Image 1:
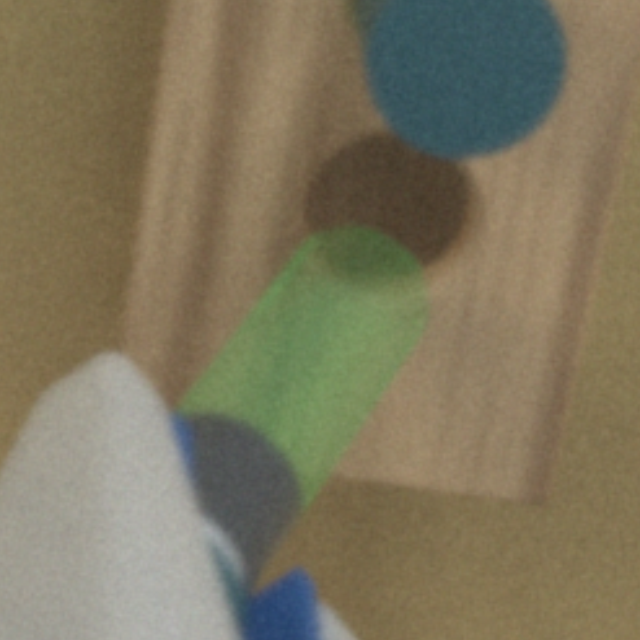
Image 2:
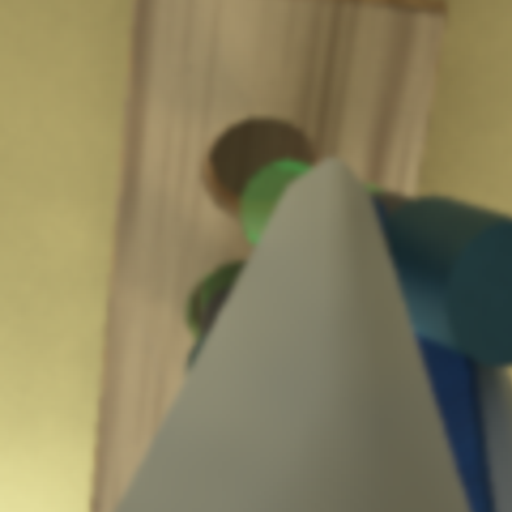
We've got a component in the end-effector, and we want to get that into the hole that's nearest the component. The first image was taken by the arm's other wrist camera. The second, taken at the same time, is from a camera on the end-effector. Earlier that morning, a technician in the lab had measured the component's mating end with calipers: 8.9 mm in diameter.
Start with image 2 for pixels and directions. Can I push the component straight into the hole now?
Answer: No. Swing the component's tail end 23° left and 17° to the far side, pivoting on its tip. Move the component 1.9 mm left and 1.0 mm to the far side. Then slide it straight in.
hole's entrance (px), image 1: (388, 218)
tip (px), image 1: (365, 283)
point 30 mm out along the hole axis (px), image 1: (420, 396)
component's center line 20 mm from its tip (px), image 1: (228, 477)
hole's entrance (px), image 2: (262, 169)
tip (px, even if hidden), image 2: (280, 206)
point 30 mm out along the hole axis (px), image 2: (255, 321)
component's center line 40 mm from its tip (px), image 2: (502, 290)
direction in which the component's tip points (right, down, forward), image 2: [-0.44, -0.11, 0.89]
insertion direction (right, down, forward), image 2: [-0.04, -0.39, 0.92]
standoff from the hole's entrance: 10.1 mm
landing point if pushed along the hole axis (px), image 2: (281, 161)
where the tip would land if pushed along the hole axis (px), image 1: (358, 230)
